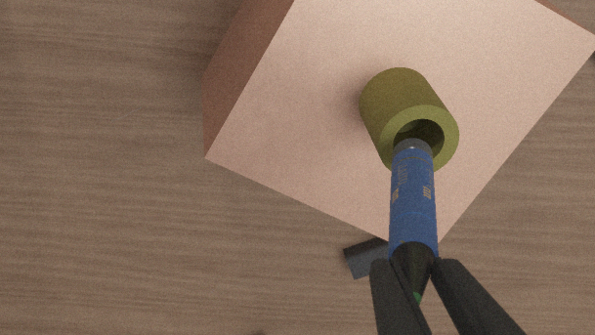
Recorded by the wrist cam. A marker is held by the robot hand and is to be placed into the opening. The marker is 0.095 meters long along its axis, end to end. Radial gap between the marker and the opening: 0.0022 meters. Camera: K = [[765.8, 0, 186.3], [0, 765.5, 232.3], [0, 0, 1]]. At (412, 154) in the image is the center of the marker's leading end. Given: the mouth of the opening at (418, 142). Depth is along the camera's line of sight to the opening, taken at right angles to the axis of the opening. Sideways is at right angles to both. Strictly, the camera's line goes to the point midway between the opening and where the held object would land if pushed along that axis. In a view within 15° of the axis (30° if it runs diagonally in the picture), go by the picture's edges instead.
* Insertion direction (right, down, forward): [0.00, -0.54, 0.84]
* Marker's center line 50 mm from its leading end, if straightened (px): (452, 228)
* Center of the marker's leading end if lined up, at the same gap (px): (421, 146)
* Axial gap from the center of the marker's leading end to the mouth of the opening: 3.3 mm
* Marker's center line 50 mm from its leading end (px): (412, 225)
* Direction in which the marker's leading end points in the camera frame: [0.24, -0.51, 0.82]
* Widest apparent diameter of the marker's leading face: 35 px
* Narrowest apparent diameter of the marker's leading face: 30 px
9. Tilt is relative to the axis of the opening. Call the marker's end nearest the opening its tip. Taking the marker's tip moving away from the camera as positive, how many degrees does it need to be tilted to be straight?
-8°
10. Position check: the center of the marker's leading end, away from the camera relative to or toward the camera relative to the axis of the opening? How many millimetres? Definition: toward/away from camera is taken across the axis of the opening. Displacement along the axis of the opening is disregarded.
Away, 1.3 mm
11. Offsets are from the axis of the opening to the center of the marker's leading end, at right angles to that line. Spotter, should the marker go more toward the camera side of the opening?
Yes
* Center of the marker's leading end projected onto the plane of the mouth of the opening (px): (409, 150)
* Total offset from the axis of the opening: 4.3 mm
